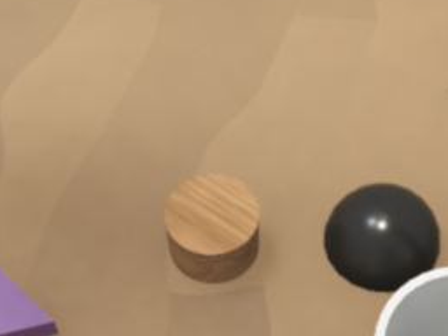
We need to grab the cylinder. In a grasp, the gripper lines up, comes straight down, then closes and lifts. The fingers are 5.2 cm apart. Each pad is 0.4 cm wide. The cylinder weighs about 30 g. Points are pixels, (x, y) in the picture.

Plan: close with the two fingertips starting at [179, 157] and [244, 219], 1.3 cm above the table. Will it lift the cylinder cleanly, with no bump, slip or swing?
No.
